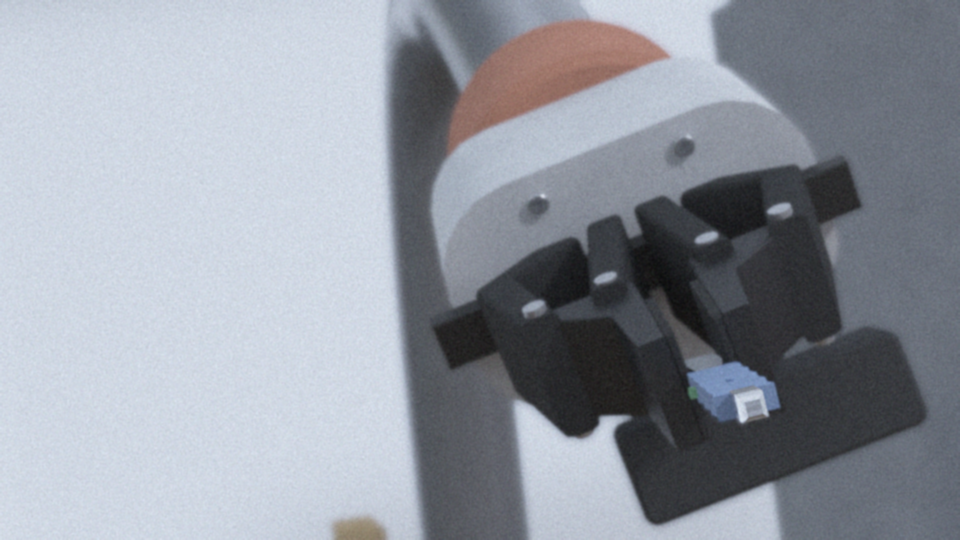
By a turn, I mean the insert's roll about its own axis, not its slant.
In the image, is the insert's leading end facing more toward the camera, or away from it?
toward
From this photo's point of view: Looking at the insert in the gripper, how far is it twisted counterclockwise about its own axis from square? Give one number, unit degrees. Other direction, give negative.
-8
